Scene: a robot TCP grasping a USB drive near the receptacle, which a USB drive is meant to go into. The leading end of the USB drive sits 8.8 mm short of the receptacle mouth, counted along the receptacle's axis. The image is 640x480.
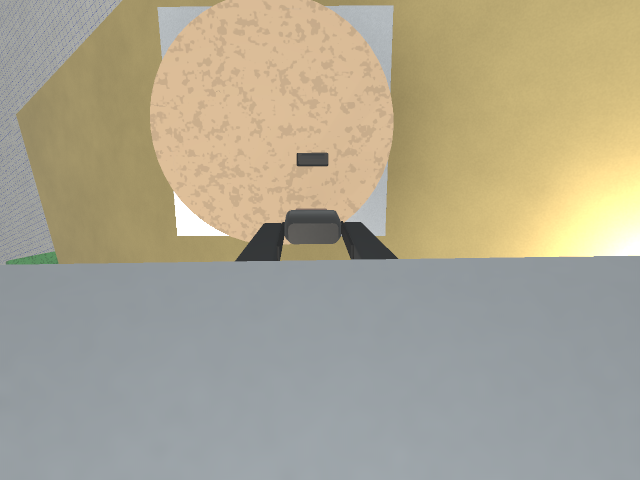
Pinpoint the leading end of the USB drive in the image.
(311, 214)
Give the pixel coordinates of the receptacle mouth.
(312, 159)
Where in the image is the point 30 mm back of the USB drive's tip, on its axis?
(313, 231)
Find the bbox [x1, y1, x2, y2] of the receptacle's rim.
[296, 152, 328, 166]
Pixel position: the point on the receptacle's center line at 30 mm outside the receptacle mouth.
(310, 164)
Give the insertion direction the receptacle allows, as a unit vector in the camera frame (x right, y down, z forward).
[0.01, -0.24, 0.97]
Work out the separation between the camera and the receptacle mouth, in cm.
16.9 cm
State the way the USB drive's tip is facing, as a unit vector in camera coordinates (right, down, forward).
[-0.04, -0.24, 0.97]
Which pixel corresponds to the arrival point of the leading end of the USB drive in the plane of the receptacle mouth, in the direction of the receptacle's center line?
(311, 210)
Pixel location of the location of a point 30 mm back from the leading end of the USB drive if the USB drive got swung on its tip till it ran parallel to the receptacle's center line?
(308, 231)
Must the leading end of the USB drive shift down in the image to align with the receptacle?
no
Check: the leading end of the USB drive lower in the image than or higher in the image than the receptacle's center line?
lower
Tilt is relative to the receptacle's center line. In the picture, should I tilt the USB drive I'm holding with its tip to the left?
No
